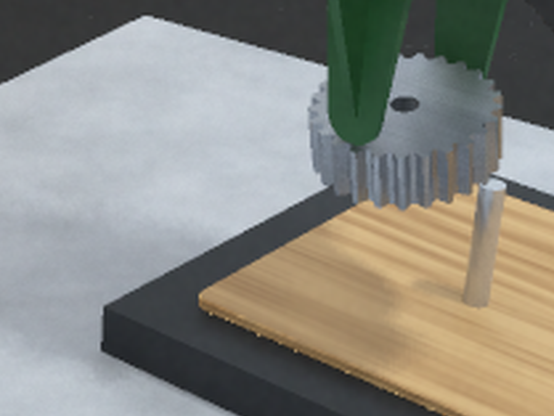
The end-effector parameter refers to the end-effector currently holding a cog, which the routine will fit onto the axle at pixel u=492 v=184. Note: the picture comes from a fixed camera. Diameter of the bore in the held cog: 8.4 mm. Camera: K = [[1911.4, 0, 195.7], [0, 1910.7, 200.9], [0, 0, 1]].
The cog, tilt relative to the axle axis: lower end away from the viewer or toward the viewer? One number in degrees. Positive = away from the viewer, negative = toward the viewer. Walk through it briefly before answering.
If it were straight, the cog would be seen about 66° from end-on
It's seen about 56° from end-on
Its top leans 66 - 56 = 10° toward the viewer, so its lower end points away from the viewer
Answer: 10

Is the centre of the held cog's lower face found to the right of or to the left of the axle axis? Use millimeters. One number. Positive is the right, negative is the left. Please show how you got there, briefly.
Lower end at [406, 154], axle at [492, 184]
Gap along the axis ≈ 12.4 mm
Pushed straight on, it lands at [401, 192]
Its miss has a component of 89.0 px to the left
Scale that way ≈ 3.4 px/mm
Offset = 89.0 / 3.4 = 26.2 mm
Answer: -26.2

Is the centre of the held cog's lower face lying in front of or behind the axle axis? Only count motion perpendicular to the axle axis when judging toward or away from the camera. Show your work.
Lower end at [406, 154], axle at [492, 184]
Gap along the axis ≈ 12.4 mm
Pushed straight on, it lands at [401, 192]
Its miss has a component of 19.9 px toward the viewer
Scale that way ≈ 1.41 px/mm
Offset = 19.9 / 1.41 = 14.1 mm
Answer: in front

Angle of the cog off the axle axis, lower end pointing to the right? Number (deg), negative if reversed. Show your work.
Lower end at [406, 154]
10 mm back along its center line: [405, 125]
If it were straight, that would be at [410, 122]
The difference has a component of 4.3 px to the left
At about 3.48 px/mm, that's 4.3 / 3.48 = 1.2 mm
Its top leans asin(1.2 / 10) = 7° that way, so its lower end points to the right
Answer: 7
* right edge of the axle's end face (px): [506, 186]
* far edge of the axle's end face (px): [493, 178]
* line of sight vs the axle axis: 66°
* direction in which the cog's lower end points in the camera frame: [0.09, 0.81, 0.58]
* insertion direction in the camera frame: [-0.06, 0.90, 0.43]
